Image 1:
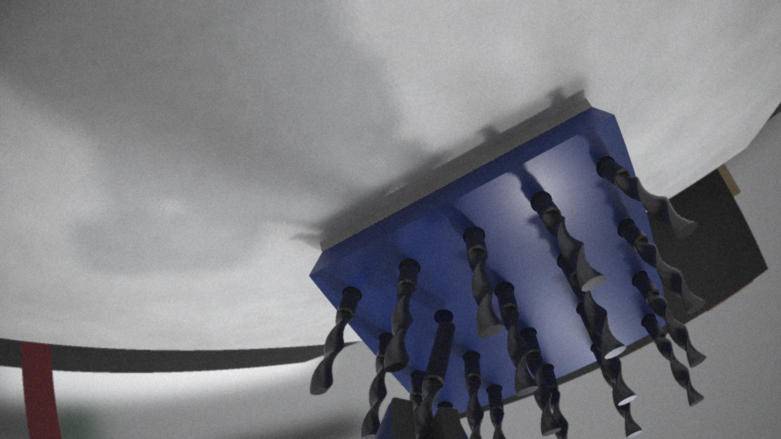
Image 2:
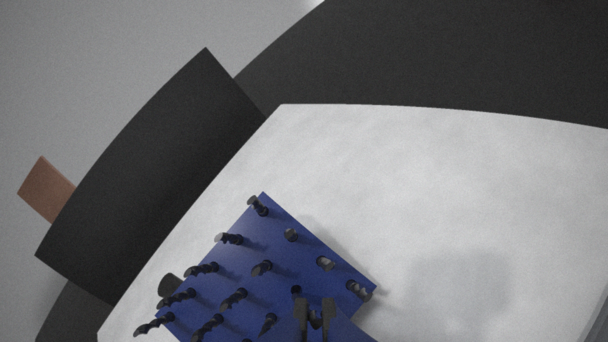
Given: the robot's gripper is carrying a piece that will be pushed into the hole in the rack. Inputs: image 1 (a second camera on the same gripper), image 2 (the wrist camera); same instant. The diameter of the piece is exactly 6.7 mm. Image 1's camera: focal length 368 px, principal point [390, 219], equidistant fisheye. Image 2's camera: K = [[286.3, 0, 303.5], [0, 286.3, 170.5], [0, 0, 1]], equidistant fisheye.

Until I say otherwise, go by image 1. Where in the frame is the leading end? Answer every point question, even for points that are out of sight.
[446, 326]
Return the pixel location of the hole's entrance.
[443, 316]
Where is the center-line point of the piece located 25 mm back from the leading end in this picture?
[436, 372]
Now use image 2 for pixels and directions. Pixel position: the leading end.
[296, 297]
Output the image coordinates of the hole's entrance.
[296, 290]
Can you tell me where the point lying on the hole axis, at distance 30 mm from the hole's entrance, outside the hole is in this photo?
[296, 298]
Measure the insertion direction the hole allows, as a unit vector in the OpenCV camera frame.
[-0.02, 0.25, 0.97]
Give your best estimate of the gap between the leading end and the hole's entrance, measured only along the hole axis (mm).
9.6
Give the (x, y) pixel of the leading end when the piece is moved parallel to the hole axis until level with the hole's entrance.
[296, 294]
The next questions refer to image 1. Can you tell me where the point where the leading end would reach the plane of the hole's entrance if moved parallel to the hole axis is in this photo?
[446, 311]
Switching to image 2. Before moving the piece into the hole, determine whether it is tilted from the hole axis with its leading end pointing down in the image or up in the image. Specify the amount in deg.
0.1° down
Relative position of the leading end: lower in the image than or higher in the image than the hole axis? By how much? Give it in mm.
3.1 mm lower
